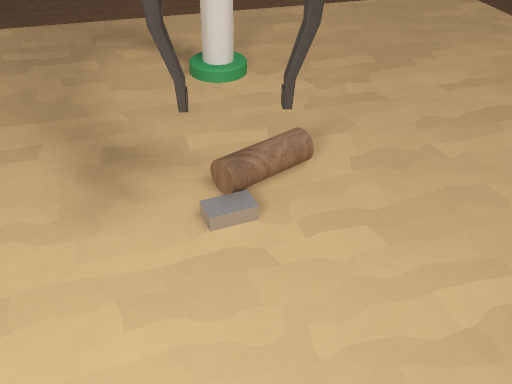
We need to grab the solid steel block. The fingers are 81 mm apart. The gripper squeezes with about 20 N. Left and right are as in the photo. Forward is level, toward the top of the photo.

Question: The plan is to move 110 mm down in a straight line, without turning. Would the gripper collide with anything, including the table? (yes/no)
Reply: no
